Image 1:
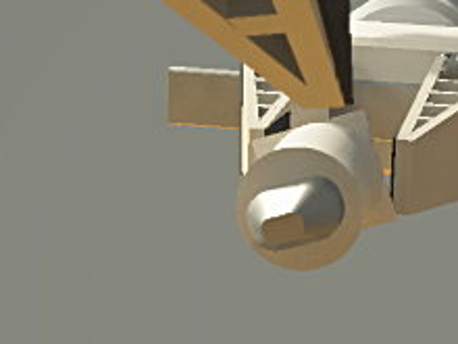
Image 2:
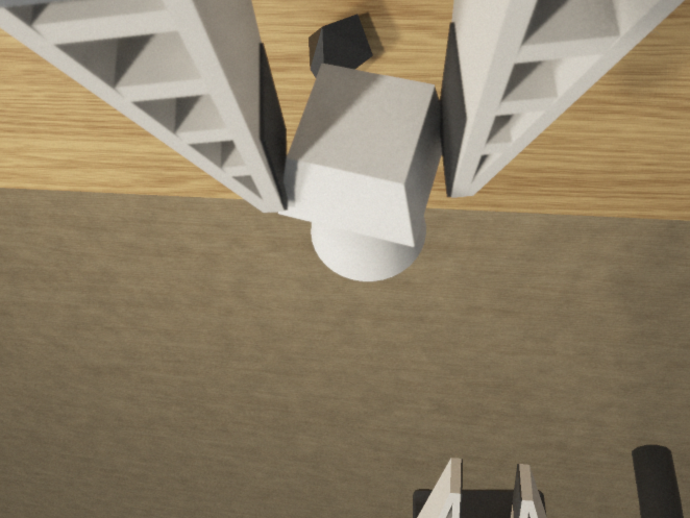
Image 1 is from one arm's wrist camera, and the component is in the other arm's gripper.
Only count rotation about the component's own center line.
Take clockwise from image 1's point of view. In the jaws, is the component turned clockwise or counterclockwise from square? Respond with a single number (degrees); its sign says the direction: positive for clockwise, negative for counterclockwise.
-20
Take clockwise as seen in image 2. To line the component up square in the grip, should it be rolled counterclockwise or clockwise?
counterclockwise
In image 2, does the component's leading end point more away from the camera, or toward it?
away
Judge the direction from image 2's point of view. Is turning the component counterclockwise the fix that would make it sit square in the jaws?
yes
